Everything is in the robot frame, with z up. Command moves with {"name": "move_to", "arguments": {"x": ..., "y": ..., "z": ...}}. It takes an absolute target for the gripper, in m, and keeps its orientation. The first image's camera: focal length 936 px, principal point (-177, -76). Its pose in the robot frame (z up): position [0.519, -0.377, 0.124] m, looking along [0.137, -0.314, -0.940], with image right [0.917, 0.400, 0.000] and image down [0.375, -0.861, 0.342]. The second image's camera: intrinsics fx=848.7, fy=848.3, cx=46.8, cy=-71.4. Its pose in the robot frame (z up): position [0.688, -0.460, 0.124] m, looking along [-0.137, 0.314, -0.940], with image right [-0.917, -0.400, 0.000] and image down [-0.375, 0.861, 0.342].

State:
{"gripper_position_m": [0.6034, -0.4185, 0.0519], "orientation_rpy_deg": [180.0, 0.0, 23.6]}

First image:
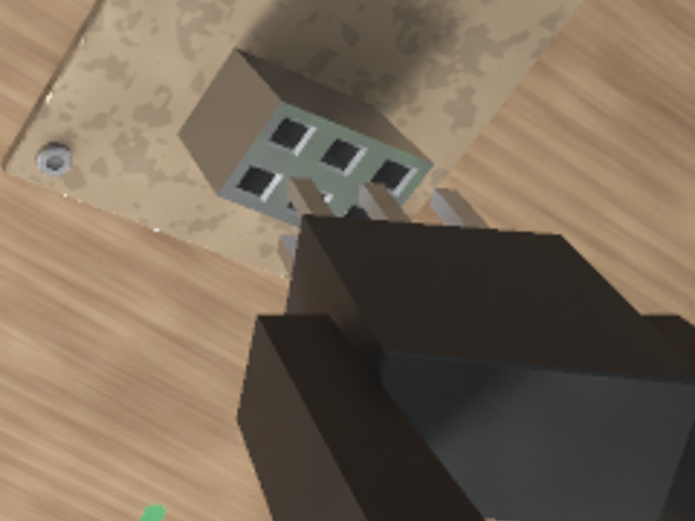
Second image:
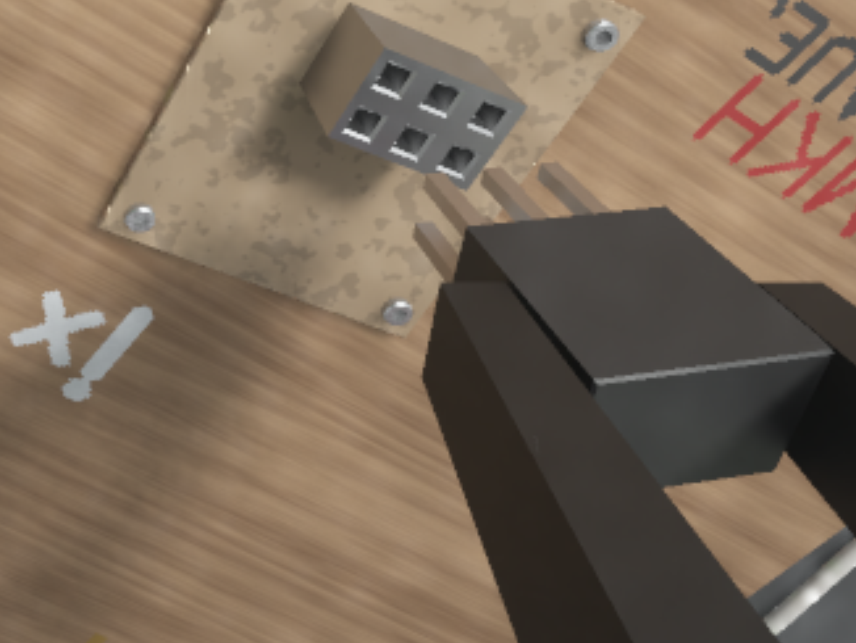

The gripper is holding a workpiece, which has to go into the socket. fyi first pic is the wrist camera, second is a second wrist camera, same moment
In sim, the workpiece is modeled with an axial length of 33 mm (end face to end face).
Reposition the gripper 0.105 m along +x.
{"name": "move_to", "arguments": {"x": 0.7084, "y": -0.4185, "z": 0.0519}}

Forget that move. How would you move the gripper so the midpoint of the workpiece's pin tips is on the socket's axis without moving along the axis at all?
{"name": "move_to", "arguments": {"x": 0.6071, "y": -0.4207, "z": 0.0519}}
